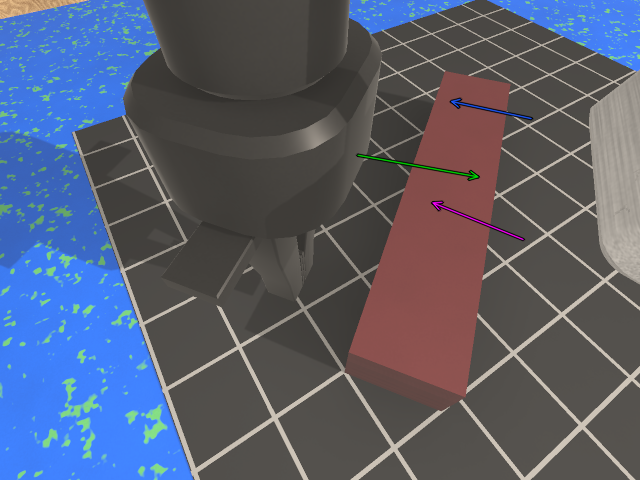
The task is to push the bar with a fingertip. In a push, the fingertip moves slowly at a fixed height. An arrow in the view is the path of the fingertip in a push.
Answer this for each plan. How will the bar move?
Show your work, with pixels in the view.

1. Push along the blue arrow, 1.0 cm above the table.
Center of mass: [443, 199]
Path: [531, 118] to [451, 101]
Looking along the push, its line passes 10.6 cm right of the center of mass.
Pushing on the right turns it counterclockwise.
Answer: It slides, and turns counterclockwise by about 15° (seen from above).
